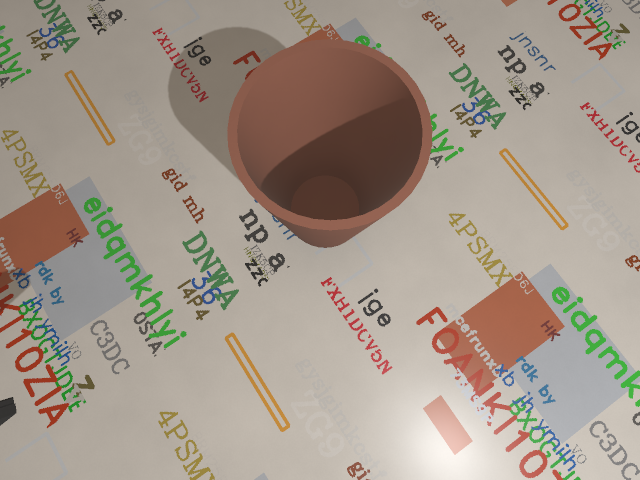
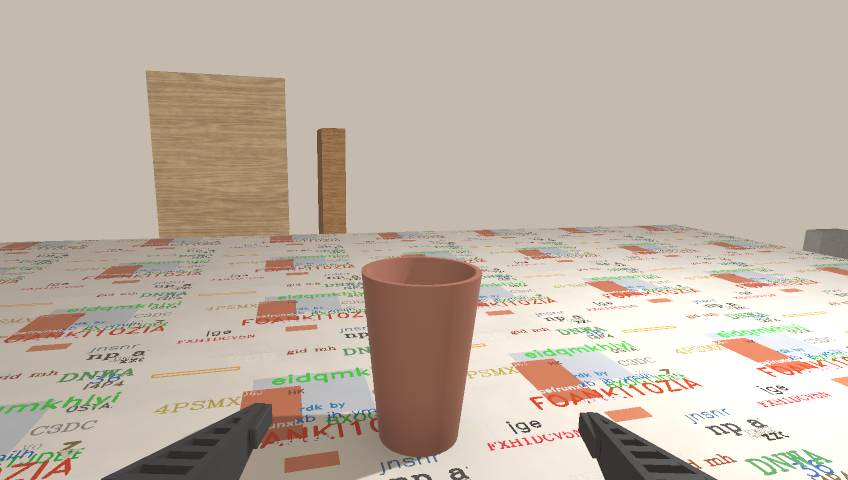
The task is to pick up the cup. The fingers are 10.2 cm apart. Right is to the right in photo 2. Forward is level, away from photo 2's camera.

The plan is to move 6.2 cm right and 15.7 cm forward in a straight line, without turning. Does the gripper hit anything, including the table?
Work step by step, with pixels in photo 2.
Path of the gripper's tip: (425, 417) to (518, 287)
Height above the table: 9.3 cm to 9.3 cm
After 11.1 cm, a finger hits the cup at (404, 307).
Answer: Yes.
